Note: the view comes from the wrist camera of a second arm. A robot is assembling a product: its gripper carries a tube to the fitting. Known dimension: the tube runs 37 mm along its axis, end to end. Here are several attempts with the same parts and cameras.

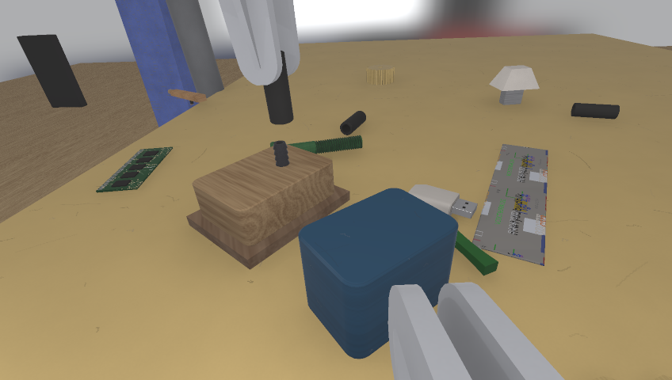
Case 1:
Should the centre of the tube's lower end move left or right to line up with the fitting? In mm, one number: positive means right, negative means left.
-3.4
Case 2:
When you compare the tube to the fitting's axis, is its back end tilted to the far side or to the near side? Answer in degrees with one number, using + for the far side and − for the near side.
-6
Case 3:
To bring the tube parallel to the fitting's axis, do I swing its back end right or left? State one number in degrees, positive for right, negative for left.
1
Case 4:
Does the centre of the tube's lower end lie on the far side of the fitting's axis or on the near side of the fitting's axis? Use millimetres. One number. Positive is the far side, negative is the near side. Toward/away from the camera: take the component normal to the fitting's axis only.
-2.7
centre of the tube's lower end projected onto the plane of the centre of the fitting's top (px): (285, 143)
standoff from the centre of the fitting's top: 15.0 mm

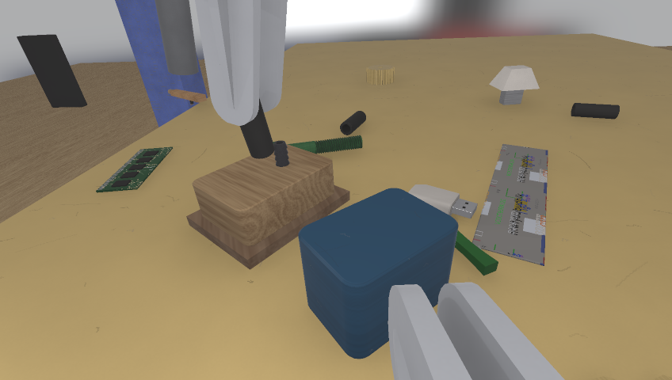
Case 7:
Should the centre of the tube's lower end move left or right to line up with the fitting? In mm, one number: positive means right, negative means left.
10.3
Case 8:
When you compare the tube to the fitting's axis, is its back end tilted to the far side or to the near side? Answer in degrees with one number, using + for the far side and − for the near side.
-12
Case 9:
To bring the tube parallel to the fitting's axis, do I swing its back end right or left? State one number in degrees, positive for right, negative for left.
7
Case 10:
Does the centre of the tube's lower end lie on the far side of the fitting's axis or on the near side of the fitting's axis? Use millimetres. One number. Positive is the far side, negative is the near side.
-16.9
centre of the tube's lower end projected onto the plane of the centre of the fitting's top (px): (263, 156)
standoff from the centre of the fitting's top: 3.1 mm

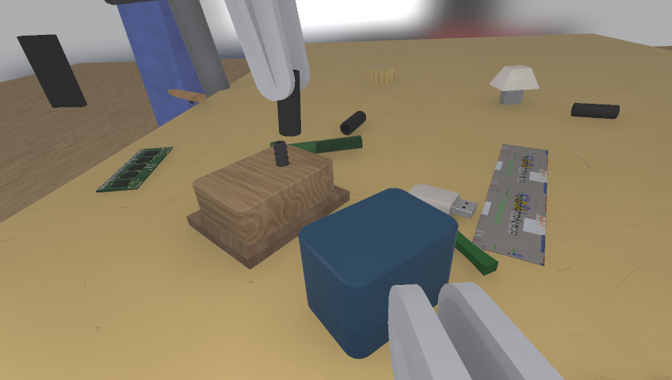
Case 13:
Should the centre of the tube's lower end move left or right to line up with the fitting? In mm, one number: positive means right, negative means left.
-7.4
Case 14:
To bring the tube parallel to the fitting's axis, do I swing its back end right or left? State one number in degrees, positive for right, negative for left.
-5
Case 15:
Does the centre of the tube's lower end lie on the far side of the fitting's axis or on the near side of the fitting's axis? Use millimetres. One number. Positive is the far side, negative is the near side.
6.4
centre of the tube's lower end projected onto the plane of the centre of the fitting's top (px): (290, 137)
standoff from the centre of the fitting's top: 3.1 mm

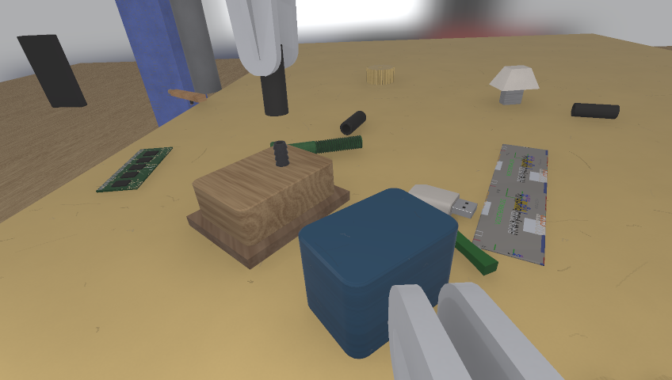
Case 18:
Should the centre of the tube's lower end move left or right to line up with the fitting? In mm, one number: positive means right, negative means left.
-1.1
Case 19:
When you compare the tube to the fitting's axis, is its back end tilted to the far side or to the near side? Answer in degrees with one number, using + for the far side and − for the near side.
3
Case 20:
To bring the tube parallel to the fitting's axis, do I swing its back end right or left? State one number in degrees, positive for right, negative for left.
-2
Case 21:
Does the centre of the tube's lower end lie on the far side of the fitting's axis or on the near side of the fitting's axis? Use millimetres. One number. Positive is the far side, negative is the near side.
1.4
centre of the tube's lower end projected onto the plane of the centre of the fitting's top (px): (281, 141)
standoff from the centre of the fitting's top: 17.8 mm

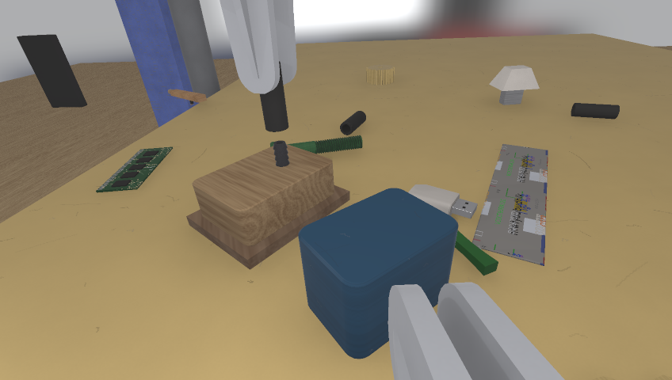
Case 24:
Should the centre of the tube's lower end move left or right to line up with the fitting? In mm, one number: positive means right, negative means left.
0.0
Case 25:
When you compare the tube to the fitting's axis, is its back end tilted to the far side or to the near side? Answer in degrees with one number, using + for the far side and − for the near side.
0
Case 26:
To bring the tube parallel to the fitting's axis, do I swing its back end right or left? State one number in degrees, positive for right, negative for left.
0
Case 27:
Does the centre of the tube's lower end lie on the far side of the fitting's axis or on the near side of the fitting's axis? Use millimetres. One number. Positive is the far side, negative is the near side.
0.0
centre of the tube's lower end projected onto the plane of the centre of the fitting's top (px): (279, 142)
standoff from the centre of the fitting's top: 9.5 mm

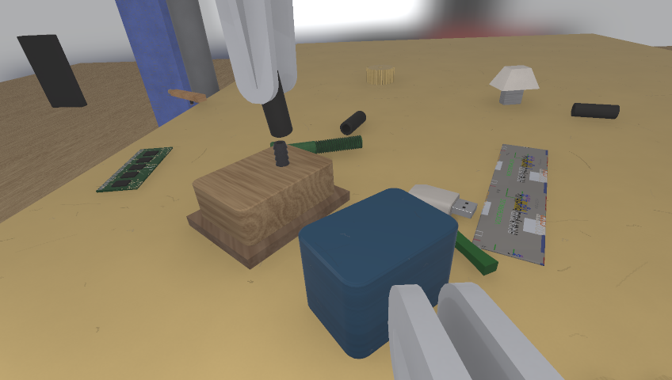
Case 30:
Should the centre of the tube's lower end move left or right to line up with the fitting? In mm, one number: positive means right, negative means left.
-2.4
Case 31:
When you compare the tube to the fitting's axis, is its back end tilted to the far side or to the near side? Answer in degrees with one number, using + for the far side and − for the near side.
-12
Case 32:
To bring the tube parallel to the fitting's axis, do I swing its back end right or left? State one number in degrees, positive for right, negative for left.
6
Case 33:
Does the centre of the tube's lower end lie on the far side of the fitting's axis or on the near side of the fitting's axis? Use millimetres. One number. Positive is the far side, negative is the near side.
3.6
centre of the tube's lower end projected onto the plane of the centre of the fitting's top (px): (283, 140)
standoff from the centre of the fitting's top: 5.7 mm
